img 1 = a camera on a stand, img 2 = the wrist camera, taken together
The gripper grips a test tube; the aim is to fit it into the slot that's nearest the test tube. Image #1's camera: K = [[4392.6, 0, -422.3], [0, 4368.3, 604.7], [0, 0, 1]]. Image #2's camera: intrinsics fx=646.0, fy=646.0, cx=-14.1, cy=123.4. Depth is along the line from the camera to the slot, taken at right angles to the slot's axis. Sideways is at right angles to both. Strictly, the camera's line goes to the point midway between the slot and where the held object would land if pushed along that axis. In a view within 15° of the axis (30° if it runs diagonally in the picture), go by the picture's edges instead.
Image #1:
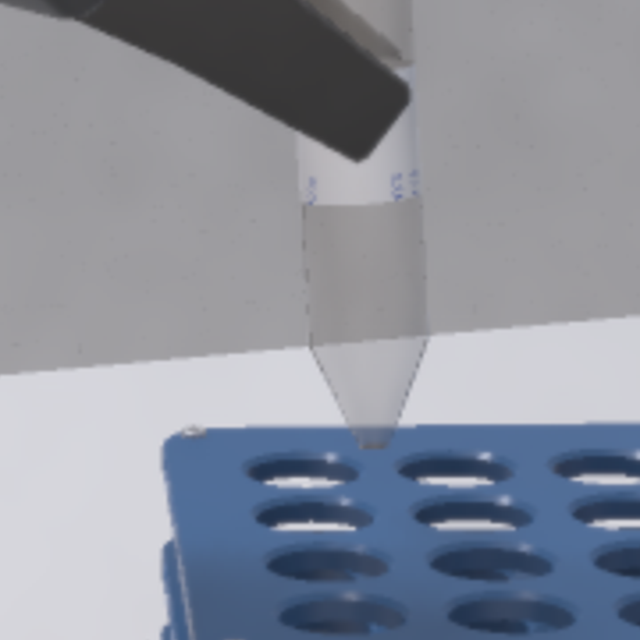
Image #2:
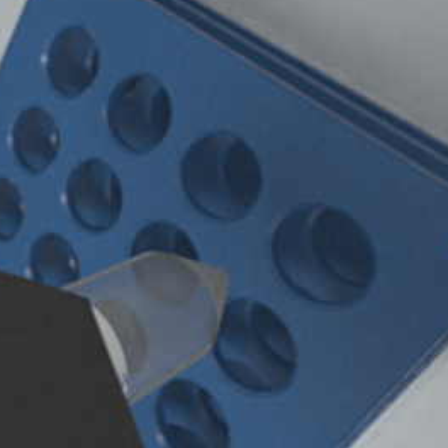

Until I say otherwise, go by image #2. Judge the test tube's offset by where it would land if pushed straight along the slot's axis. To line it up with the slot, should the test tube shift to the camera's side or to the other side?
the camera's side

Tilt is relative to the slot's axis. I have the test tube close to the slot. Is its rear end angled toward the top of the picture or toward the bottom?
Bottom
